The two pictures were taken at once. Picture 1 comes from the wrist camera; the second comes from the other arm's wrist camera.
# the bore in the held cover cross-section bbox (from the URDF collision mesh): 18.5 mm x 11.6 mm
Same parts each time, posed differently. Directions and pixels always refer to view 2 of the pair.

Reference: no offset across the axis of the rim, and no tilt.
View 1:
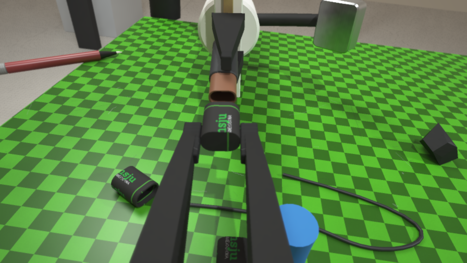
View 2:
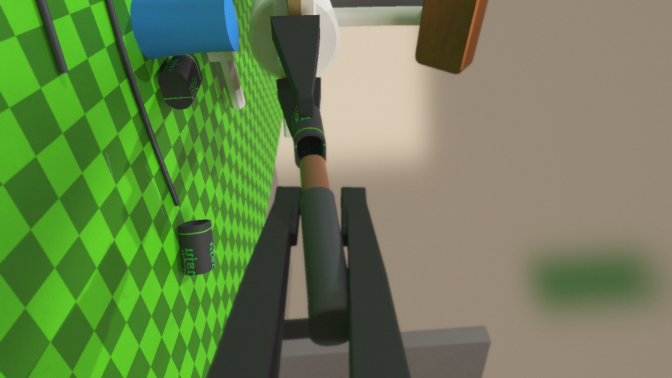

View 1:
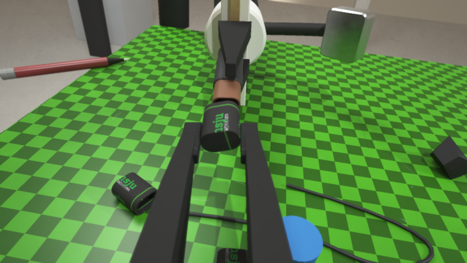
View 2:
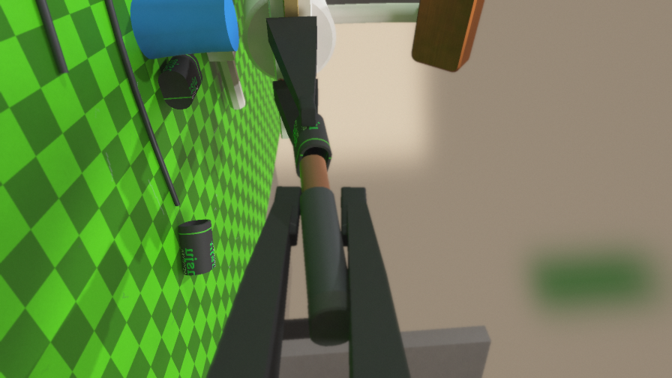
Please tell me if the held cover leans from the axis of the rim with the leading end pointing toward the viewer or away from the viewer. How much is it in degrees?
2 degrees away

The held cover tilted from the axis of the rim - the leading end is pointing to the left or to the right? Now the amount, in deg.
2 degrees right

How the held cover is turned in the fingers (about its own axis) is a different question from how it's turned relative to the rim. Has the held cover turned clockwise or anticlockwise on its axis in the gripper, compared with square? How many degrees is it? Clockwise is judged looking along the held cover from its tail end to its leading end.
13 degrees anticlockwise

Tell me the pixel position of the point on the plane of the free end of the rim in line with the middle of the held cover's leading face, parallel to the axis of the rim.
[315, 175]

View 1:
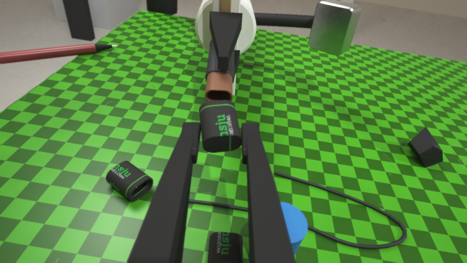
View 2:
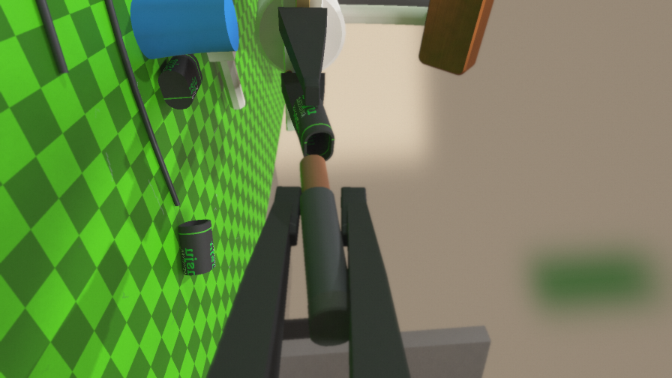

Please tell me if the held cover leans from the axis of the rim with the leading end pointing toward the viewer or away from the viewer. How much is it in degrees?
10 degrees away

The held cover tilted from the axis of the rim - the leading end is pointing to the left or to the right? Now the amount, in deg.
6 degrees right

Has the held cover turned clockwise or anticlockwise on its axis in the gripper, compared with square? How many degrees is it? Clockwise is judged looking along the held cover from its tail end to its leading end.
1 degree clockwise

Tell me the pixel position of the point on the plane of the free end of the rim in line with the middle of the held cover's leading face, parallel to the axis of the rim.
[322, 171]

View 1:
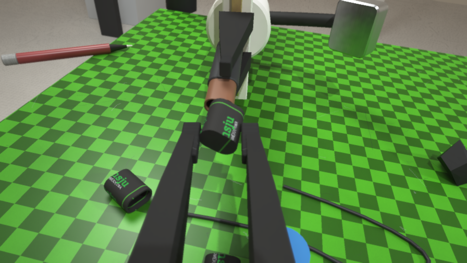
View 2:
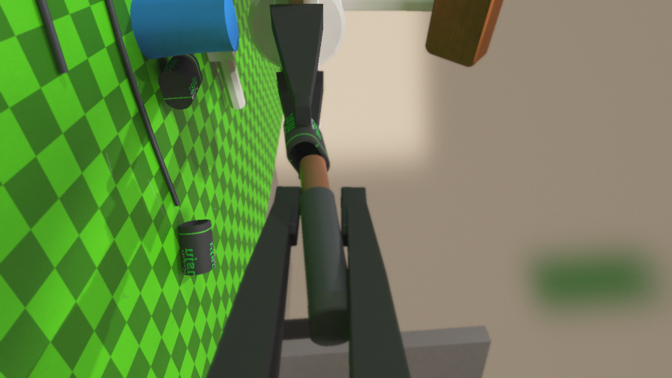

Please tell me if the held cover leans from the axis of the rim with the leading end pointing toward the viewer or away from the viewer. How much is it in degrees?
5 degrees toward

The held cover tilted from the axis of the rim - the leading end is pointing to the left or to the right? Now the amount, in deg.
2 degrees right

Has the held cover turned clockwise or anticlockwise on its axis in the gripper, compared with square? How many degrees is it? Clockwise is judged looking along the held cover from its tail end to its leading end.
28 degrees clockwise

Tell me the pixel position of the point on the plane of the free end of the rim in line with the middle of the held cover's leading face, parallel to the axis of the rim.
[308, 162]

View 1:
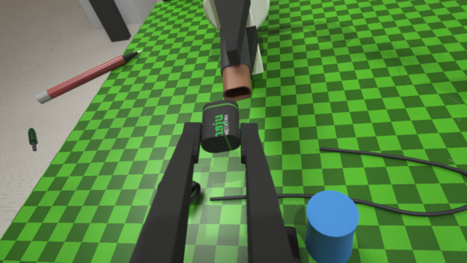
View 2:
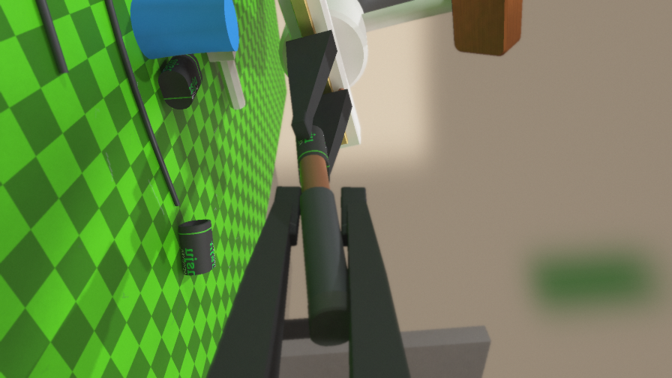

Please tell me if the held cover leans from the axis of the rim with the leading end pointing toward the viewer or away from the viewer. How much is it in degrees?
0 degrees

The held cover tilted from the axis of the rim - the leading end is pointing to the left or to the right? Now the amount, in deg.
0 degrees

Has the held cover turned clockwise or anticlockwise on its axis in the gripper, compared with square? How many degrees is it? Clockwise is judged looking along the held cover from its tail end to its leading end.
14 degrees anticlockwise

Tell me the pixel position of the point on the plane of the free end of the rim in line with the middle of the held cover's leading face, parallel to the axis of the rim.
[316, 190]

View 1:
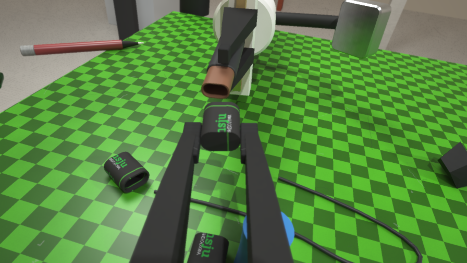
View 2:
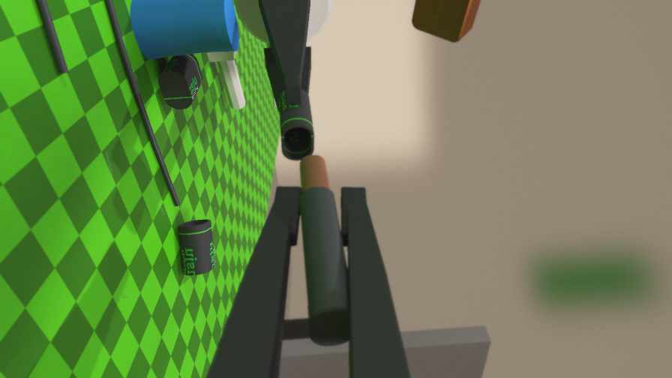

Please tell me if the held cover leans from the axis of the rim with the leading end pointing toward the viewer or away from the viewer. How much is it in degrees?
8 degrees away

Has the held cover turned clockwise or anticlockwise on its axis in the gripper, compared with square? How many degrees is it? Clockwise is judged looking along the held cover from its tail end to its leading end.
1 degree anticlockwise

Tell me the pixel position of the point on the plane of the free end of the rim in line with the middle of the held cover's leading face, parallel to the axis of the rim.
[299, 160]
